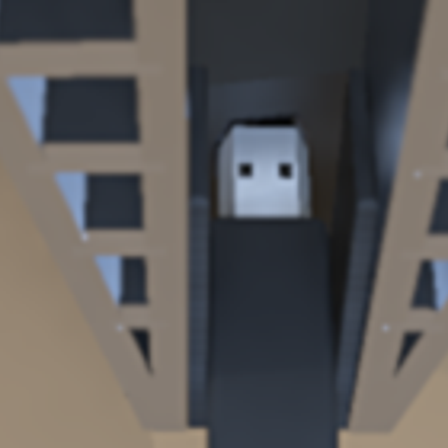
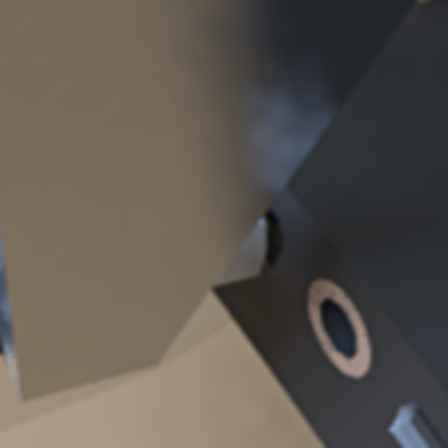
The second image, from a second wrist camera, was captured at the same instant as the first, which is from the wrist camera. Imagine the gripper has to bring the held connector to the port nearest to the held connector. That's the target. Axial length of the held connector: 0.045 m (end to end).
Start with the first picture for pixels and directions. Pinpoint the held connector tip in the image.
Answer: (262, 151)

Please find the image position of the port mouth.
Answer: (261, 145)

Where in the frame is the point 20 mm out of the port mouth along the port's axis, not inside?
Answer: (304, 313)

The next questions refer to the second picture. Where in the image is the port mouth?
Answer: (257, 221)

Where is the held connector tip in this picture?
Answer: (251, 224)

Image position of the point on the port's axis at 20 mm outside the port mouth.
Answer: (89, 292)

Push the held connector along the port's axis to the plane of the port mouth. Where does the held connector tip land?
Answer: (257, 221)

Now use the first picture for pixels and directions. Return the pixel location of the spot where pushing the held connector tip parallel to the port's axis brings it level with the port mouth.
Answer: (261, 145)

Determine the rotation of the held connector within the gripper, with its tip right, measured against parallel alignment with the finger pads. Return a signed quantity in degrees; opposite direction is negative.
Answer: 0

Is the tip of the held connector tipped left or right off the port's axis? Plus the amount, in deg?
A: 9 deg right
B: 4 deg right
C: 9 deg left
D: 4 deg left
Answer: A

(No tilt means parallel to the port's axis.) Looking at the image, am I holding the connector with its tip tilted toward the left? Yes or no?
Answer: No

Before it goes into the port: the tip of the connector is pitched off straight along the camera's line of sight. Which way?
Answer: Away from the lens

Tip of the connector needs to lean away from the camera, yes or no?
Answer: No
